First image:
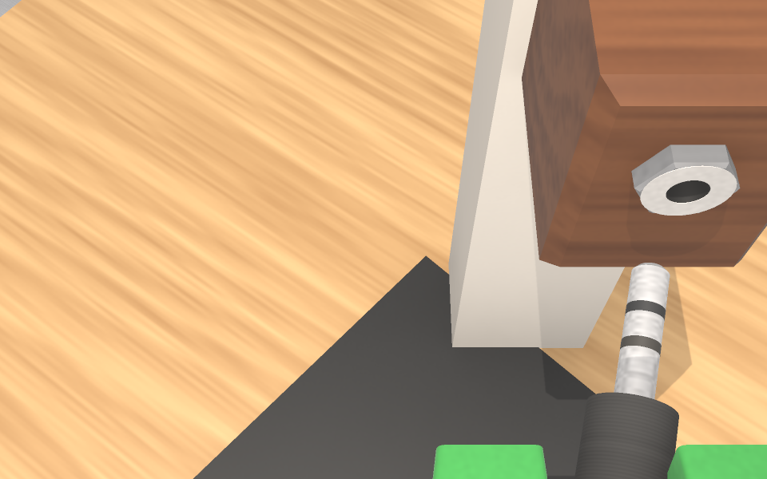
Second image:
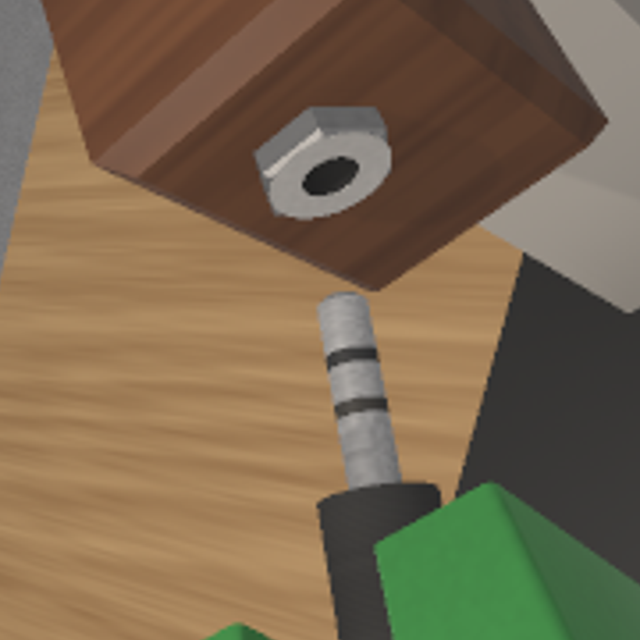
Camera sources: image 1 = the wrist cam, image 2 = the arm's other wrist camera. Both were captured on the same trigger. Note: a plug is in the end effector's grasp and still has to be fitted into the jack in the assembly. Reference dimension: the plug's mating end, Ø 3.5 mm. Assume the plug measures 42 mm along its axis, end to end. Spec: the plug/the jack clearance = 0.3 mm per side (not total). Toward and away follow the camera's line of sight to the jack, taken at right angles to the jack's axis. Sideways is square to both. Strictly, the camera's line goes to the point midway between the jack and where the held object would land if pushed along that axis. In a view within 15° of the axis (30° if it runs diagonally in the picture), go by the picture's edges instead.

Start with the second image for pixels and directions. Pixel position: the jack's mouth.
[330, 176]
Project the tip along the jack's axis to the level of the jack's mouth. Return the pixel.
[307, 219]
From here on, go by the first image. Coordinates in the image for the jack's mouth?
[687, 191]
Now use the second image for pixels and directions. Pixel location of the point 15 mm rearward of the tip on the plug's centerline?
[380, 512]
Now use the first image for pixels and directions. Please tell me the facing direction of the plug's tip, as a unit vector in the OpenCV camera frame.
[0.25, -0.87, 0.43]
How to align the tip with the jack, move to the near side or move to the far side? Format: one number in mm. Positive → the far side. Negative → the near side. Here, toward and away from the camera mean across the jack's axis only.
-1
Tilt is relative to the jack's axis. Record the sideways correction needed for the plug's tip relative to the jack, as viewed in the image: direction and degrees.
Left, 14°
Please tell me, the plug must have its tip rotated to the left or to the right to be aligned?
To the left.
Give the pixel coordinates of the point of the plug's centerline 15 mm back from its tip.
[630, 420]
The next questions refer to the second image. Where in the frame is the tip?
[340, 297]
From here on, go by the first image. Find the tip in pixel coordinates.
[651, 268]
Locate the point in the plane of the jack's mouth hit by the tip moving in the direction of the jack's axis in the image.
[640, 204]
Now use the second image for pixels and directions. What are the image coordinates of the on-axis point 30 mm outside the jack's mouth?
[513, 578]
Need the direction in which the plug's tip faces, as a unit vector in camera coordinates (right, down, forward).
[-0.09, -0.92, 0.38]
